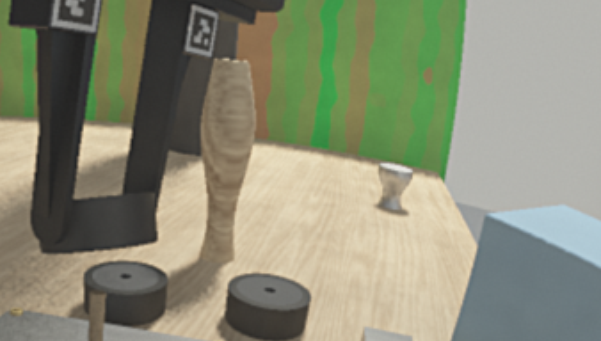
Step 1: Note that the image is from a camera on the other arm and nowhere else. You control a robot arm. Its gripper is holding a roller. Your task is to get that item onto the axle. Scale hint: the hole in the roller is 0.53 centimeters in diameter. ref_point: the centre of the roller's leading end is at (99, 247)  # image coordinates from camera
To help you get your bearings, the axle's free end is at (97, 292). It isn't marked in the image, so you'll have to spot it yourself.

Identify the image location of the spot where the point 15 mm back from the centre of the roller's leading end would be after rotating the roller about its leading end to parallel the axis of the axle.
(101, 200)

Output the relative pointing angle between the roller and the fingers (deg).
21°

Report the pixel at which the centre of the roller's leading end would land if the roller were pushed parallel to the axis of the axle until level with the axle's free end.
(97, 295)

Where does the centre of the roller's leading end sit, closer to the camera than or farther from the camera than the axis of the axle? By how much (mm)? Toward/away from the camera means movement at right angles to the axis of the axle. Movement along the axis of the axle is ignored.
closer, 2.7 mm

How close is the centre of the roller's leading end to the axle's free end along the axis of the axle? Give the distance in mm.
16.0 mm

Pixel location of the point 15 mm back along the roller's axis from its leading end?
(94, 199)

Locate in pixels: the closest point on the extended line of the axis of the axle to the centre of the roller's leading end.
(100, 245)

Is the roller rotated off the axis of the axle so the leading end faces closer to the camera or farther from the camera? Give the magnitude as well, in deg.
closer, 10°

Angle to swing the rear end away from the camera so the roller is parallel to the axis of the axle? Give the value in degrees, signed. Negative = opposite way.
-10

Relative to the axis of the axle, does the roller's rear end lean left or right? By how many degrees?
left, 9°

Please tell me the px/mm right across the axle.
3.1

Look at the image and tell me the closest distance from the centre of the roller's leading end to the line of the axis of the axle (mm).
2.7 mm
